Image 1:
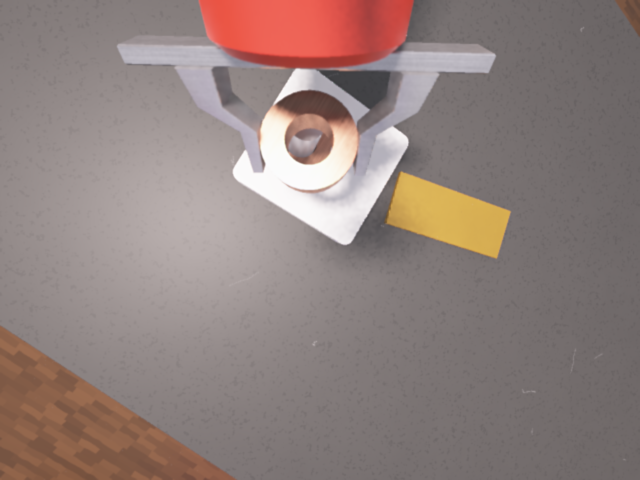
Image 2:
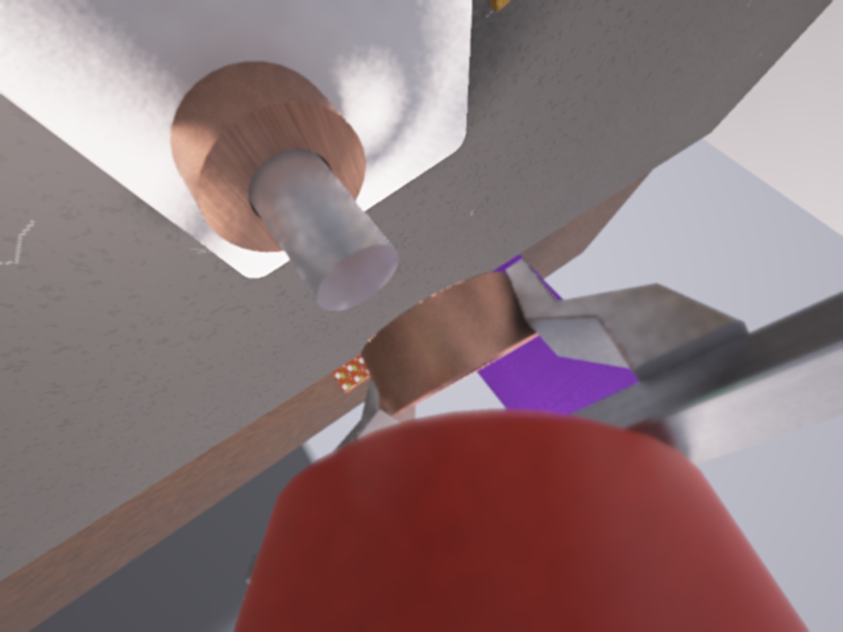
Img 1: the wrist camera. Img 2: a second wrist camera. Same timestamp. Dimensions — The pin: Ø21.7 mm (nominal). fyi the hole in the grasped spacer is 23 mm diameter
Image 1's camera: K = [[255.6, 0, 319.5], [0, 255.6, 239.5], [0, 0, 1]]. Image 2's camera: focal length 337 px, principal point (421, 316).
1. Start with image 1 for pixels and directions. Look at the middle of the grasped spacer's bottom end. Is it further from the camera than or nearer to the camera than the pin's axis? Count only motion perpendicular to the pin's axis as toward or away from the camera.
nearer
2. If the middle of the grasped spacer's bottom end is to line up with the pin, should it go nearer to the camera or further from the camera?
further
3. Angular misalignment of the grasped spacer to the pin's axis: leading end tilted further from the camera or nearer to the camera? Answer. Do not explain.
further
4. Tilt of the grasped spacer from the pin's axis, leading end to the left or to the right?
right
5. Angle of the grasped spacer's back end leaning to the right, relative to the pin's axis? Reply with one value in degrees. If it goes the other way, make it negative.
-9
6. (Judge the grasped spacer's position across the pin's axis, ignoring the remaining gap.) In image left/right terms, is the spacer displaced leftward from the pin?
No
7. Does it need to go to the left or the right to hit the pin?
left
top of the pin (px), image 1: (306, 121)
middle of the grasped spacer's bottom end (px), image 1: (310, 150)
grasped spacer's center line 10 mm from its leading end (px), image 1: (309, 144)
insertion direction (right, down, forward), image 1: [-0.17, -0.05, 0.98]
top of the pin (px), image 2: (360, 279)
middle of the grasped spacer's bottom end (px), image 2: (434, 318)
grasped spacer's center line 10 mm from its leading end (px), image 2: (453, 351)
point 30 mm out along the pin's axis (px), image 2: (437, 384)
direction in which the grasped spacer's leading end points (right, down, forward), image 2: [-0.48, -0.85, 0.24]
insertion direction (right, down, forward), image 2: [-0.59, -0.75, 0.31]
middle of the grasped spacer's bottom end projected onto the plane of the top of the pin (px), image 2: (406, 283)
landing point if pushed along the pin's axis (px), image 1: (307, 157)
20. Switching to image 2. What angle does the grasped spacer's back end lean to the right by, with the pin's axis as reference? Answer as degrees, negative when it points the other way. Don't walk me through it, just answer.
-8
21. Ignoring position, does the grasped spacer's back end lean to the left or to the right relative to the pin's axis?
left
